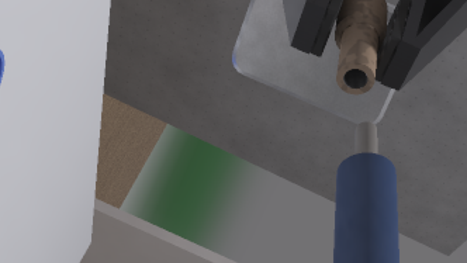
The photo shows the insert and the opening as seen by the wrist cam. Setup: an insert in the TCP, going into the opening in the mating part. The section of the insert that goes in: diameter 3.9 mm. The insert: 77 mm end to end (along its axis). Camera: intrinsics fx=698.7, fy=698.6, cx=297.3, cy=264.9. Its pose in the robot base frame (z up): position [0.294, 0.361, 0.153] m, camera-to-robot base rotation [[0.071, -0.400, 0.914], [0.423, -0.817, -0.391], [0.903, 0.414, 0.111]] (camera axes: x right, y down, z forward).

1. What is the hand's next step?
Swing the insert's tail end 3.3° left, pivoting on its leading end. Move the insert 0.0029 m left and 0.0012 m toward the camera. Then push it straight in.
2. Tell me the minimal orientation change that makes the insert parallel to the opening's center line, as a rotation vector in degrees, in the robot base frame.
[2, -3, 1]
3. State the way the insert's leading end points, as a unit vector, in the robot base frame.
[0.88, 0.43, -0.20]
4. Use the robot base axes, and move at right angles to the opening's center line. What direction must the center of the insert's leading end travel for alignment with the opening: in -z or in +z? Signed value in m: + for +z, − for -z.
-0.0031
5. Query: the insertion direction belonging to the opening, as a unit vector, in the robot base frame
[0.88, 0.45, -0.15]
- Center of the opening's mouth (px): [355, 79]
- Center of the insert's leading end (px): [366, 129]
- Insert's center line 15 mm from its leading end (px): [366, 190]
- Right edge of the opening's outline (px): [367, 79]
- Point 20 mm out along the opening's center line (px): [347, 151]
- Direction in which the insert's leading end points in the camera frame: [0.06, -0.79, 0.62]
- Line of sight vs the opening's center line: 37.1°
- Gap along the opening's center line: 0.0126 m
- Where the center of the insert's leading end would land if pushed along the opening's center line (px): [370, 85]
